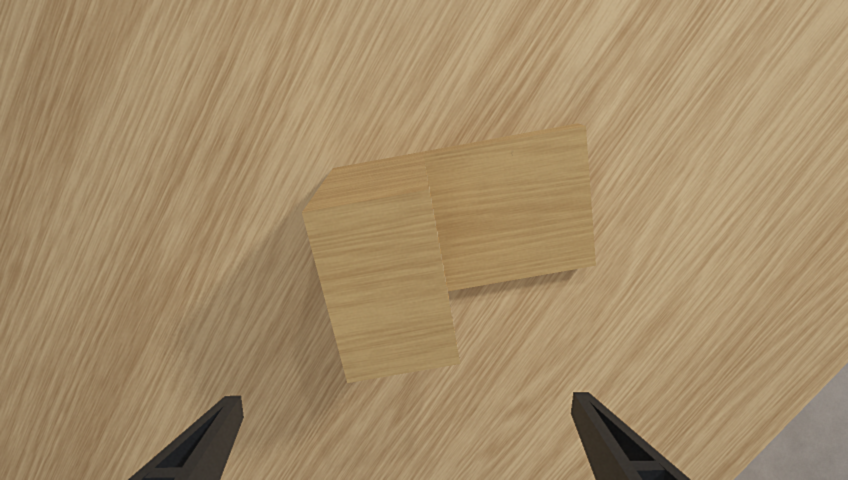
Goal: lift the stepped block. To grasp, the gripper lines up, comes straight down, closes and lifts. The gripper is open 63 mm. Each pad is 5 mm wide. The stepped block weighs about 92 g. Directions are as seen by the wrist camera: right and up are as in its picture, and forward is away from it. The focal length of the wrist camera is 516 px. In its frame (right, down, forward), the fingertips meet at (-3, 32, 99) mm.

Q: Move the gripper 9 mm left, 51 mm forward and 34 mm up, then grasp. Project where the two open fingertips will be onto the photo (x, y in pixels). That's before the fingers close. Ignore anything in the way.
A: (274, 230) and (492, 230)

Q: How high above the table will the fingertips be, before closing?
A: 57 mm

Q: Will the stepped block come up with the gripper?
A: Yes

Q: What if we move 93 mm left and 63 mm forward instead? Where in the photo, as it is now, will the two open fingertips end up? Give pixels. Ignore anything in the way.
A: (17, 340) and (221, 339)
